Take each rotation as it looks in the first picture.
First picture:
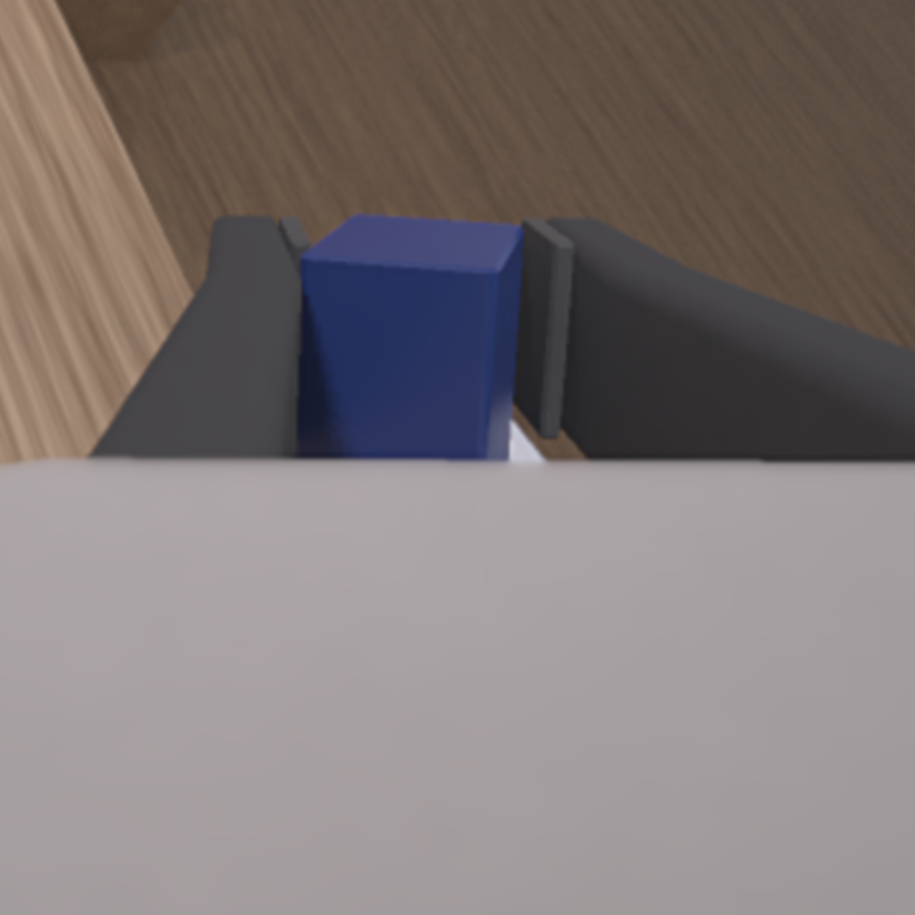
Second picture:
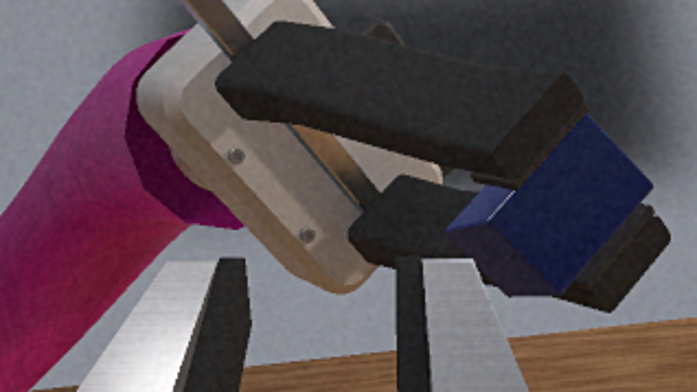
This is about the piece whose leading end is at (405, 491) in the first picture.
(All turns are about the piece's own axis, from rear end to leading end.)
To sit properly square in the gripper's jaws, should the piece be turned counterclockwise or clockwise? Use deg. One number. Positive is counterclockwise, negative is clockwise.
20.3
